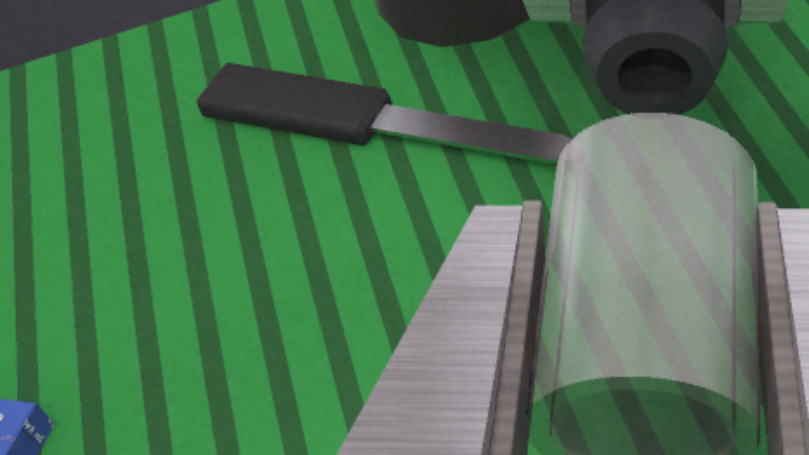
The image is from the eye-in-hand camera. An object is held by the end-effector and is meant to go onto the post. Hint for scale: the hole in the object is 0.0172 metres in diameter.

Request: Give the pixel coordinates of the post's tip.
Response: x=654, y=76

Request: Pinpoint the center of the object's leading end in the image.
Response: x=656, y=177

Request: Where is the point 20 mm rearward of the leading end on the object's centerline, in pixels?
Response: x=647, y=337

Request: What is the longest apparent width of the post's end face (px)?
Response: 116

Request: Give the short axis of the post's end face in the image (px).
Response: 87

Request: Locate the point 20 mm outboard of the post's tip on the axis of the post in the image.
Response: x=654, y=209

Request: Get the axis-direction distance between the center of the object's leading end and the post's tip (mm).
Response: 11.1

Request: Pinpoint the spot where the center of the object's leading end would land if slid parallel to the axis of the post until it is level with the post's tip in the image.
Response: x=656, y=107

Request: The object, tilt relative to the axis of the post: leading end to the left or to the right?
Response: right

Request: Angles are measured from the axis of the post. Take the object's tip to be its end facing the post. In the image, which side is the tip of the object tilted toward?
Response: Right

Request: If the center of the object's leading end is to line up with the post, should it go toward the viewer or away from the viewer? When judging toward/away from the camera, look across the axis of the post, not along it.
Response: toward

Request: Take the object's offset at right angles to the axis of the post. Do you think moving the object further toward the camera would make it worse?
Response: No

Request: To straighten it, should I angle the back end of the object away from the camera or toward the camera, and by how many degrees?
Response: Toward the camera, 5 degrees

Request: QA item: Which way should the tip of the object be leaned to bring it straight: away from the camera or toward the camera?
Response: The tip should be leaned 5° away from the camera.

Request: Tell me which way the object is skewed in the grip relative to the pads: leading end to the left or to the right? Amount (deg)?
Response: 2° right

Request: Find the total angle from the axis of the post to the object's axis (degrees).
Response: 6
